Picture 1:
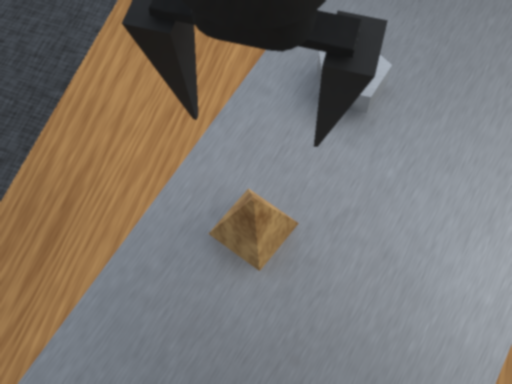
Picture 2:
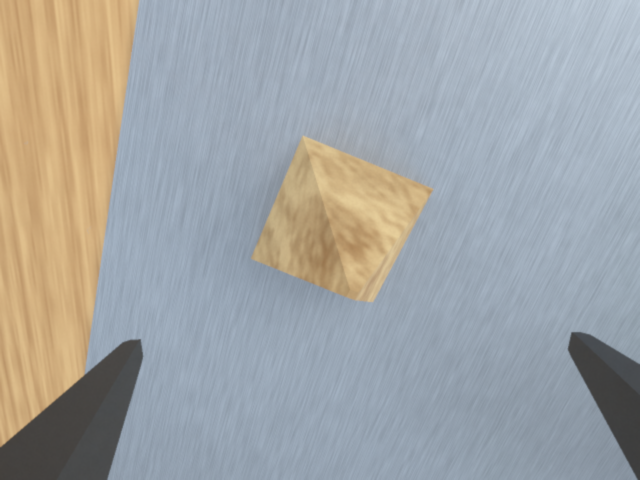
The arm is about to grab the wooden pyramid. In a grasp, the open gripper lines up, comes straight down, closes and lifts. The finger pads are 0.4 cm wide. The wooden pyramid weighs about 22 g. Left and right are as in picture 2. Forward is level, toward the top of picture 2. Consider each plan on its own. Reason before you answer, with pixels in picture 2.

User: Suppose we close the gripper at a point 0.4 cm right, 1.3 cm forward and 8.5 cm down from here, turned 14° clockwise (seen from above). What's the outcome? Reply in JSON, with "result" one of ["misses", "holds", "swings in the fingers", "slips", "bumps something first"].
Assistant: Open fingertips: (221, 107) and (460, 166)
Their height above the table: 1.3 cm
Way in: clear.
Between the pads: nothing. They close 1.1 cm to the side of it.
Answer: {"result": "misses"}

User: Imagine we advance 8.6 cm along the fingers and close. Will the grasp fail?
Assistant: Open fingertips: (210, 179) and (449, 178)
Their height above the table: 1.2 cm
Way in: clear.
The fingers overlap it by 0.8 cm from their tips.
They meet a corner or a slope.
That's too steep for friction to hold.
Answer: Yes
